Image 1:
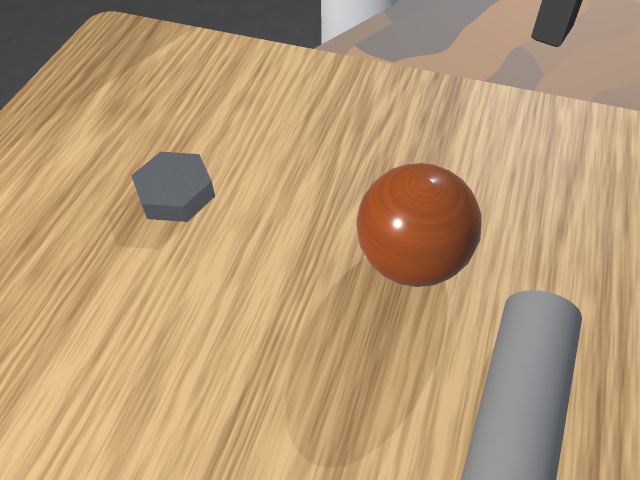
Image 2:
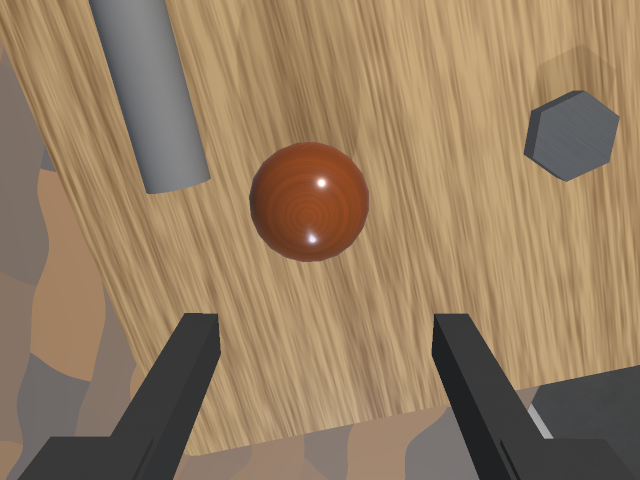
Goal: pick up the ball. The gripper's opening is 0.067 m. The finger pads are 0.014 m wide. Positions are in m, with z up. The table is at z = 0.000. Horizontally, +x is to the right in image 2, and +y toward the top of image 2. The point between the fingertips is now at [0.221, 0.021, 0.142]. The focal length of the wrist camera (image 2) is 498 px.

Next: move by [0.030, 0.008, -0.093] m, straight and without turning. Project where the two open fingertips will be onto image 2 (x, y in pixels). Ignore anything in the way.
[319, 224] and [456, 224]

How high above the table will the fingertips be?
0.049 m

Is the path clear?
No

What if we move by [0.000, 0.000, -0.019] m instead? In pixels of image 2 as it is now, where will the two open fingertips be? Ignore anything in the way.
[231, 305] and [420, 305]

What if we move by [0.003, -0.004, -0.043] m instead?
[250, 288] and [416, 289]

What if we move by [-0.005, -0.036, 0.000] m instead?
[211, 425] and [408, 425]
